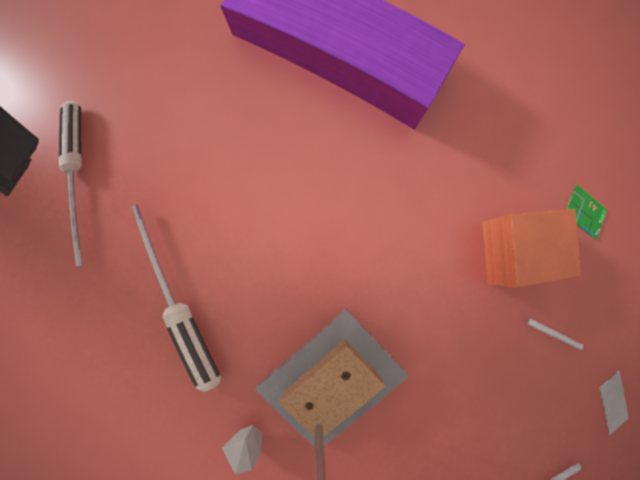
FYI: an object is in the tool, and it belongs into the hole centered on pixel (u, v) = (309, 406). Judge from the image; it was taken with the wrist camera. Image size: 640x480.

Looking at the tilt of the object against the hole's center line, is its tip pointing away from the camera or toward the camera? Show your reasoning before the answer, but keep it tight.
Tip at [318, 426]
30 mm back along its center line: [320, 463]
If it were straight, that would be at [316, 456]
The difference has a component of 7.6 px away from the camera
At about 1.89 px/mm, that's 7.6 / 1.89 = 4.0 mm
Its back end leans asin(4.0 / 30) = 8° that way, so its tip points toward the camera
=> Toward

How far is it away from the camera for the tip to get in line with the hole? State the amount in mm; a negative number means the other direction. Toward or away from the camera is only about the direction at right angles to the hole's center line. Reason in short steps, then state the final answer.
Tip at [318, 426], hole at [309, 406]
Gap along the axis ≈ 3.8 mm
Pushed straight in, it lands at [318, 423]
Its miss has a component of 15.9 px away from the camera
Scale that way ≈ 1.74 px/mm
Offset = 15.9 / 1.74 = 9.1 mm
=> -9.1

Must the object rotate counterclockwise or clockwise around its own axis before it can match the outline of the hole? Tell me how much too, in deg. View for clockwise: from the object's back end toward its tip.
Can't tell exactly from this view: probably between 1° counterclockwise and 31° counterclockwise. A closer look or another angle would help.
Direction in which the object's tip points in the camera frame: [-0.03, -0.05, 1.00]
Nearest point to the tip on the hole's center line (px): [309, 409]
